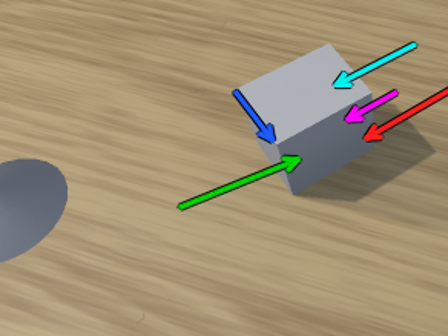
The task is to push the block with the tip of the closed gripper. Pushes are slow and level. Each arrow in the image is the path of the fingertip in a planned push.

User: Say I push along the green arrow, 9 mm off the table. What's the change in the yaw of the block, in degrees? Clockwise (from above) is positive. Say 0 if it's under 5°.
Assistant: -30
